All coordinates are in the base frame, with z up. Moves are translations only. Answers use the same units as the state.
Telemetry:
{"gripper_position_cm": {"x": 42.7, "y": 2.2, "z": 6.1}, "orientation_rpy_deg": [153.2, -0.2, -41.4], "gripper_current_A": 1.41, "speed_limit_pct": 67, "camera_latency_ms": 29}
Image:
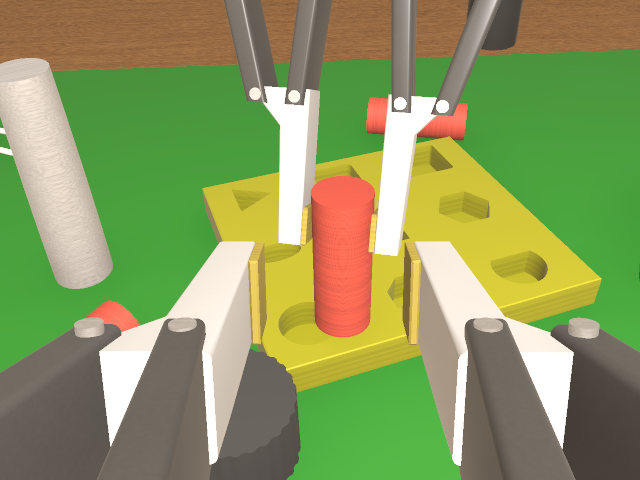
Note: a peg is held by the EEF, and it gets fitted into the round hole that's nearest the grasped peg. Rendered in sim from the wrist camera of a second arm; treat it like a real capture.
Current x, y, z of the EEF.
{"x": 42.7, "y": 2.2, "z": 6.1}
